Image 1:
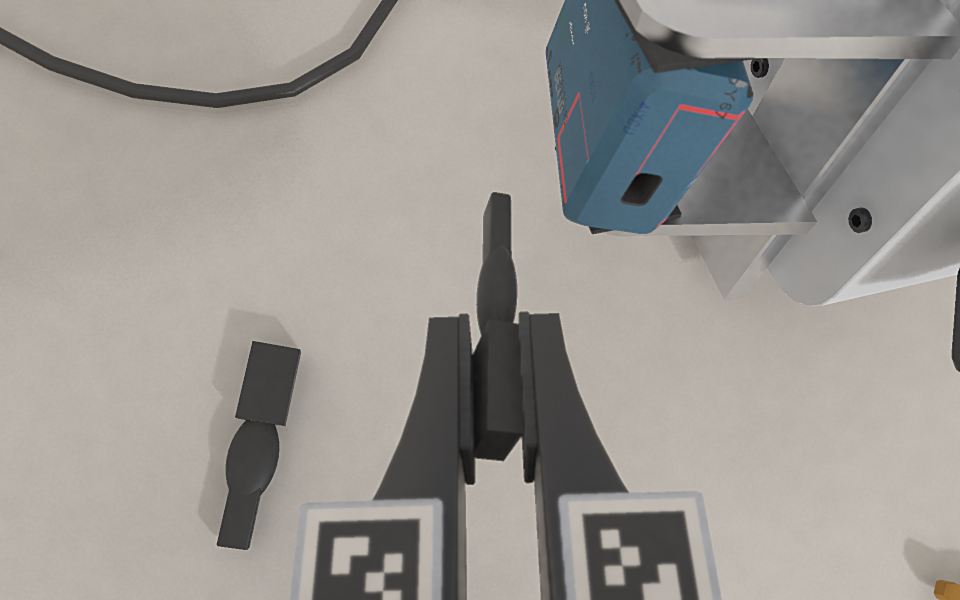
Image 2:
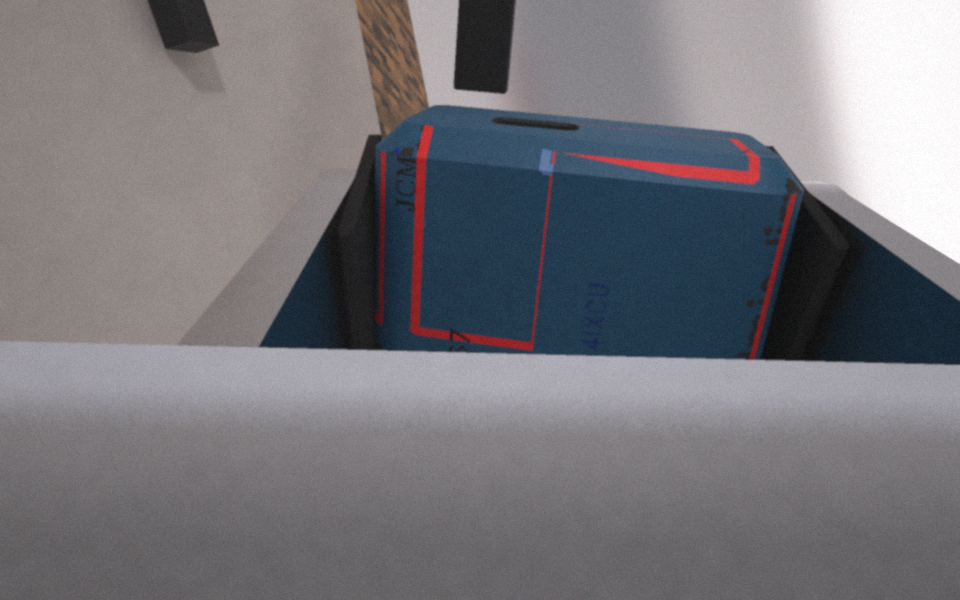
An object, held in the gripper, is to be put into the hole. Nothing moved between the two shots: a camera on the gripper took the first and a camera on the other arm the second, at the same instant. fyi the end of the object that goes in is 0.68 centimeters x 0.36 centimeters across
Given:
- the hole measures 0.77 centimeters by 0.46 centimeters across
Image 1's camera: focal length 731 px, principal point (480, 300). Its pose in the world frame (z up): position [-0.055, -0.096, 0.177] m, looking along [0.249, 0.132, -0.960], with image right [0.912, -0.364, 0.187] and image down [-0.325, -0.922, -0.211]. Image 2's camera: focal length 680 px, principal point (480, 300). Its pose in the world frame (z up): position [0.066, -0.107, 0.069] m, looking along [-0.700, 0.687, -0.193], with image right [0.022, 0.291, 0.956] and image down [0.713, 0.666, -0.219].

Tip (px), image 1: (497, 204)
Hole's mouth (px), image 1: (641, 190)
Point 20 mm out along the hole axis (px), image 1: (659, 286)
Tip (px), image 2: (480, 91)
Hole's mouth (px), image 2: (535, 123)
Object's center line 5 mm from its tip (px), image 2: (483, 49)
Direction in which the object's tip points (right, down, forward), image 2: [-0.08, 0.93, 0.35]
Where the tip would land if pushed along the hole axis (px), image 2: (480, 93)
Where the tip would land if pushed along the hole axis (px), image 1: (496, 203)
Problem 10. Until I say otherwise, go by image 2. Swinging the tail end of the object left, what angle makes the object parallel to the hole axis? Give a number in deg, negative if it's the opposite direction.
0.4
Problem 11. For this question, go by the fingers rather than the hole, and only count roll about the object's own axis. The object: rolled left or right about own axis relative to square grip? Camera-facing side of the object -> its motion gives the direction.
Left
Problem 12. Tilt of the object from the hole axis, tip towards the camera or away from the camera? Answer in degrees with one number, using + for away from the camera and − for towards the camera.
-2.3
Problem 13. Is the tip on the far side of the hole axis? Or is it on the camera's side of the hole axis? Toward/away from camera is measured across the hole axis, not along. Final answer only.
Far side
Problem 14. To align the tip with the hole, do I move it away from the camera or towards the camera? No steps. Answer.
Towards
